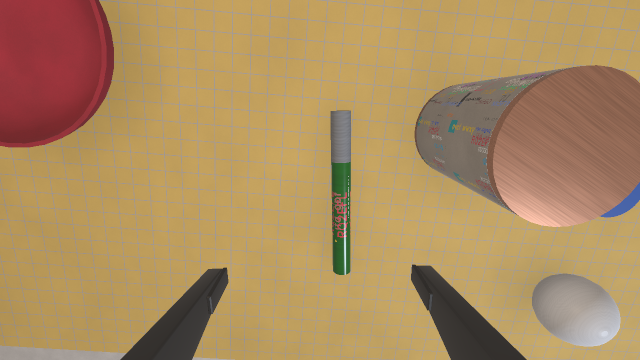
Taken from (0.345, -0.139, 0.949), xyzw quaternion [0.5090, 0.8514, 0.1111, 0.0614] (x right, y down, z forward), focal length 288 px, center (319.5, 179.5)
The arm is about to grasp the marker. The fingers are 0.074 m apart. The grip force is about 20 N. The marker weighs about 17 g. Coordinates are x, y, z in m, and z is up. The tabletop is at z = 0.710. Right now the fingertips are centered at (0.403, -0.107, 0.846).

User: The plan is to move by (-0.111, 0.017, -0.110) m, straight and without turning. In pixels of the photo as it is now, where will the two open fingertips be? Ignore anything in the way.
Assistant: (362, 70) and (468, 69)

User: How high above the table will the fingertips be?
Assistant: 0.026 m

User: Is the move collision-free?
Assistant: No.
